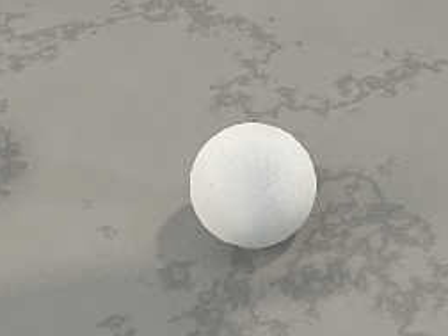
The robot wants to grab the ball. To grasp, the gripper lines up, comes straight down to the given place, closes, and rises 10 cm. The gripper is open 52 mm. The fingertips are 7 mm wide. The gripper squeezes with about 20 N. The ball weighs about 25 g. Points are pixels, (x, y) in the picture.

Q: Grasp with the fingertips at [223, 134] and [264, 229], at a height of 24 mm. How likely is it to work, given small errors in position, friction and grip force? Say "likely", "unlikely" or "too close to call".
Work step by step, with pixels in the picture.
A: Way in: clear.
The fingers overlap it by 19 mm from their tips.
Width at the pads: 42 mm
Once gripped, the pads press on it about 10° from head-on.
Weight: about 25 g
Center of mass: [253, 185], 3 mm horizontally from the middle of where it's gripped
The pads can hold that.
Answer: likely
